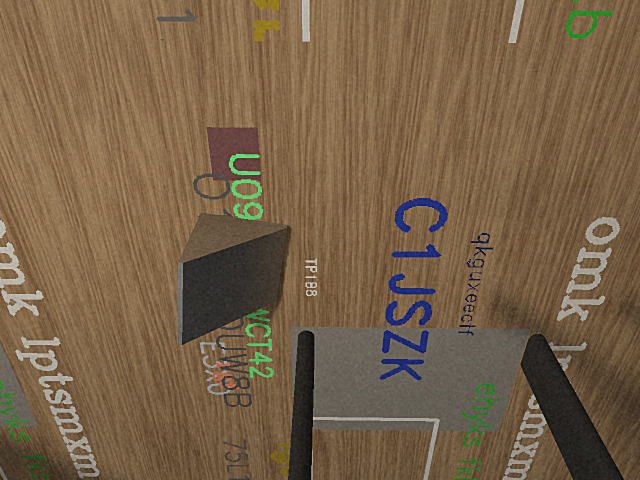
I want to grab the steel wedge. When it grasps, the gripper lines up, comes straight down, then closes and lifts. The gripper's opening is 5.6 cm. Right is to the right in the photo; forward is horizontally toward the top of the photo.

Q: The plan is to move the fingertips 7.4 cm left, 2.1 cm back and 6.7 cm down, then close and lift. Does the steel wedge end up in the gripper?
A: No

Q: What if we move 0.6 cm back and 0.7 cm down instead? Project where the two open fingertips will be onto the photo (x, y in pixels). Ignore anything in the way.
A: (315, 344) and (509, 347)
